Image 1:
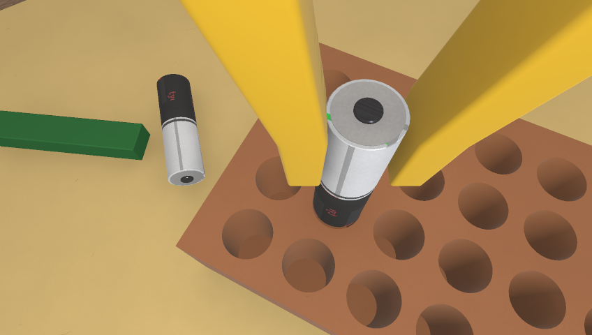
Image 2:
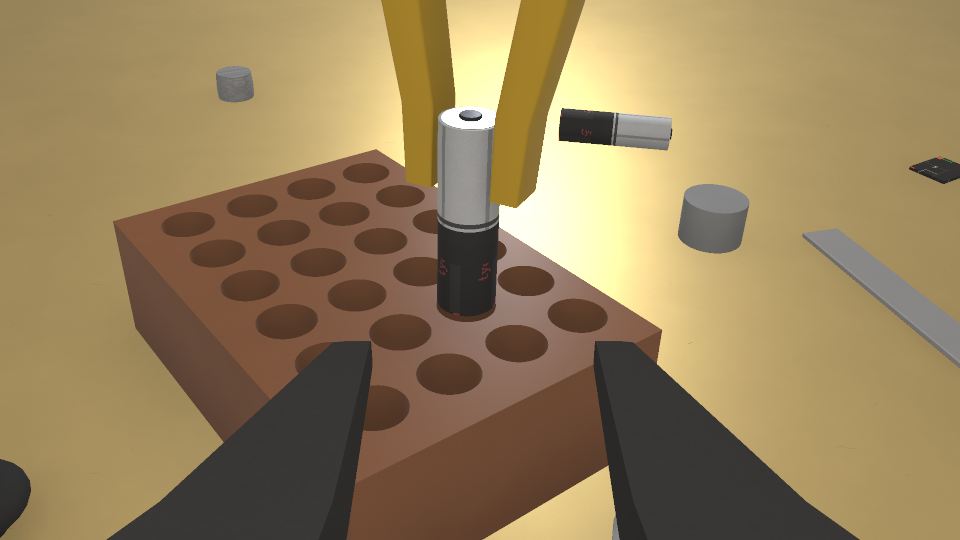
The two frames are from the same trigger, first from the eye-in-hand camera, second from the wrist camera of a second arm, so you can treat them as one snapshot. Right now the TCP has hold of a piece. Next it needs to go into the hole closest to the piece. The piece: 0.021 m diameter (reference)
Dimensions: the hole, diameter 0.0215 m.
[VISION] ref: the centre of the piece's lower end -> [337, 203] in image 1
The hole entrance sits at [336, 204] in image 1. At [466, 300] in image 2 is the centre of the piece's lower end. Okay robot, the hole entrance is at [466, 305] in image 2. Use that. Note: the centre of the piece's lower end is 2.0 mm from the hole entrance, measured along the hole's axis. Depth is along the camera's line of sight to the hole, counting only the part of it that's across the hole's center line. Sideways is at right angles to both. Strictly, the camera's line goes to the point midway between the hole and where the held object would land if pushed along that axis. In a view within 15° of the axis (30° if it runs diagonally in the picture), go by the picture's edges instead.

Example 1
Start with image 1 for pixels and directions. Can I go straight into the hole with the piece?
Yes. It's lined up and straight, so push it straight in.
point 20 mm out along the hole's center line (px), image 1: [342, 188]
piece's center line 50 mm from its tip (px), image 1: [355, 149]
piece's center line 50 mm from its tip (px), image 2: [469, 174]
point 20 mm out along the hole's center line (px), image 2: [467, 257]
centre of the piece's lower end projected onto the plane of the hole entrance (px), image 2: [466, 305]
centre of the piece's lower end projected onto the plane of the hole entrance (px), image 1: [336, 204]
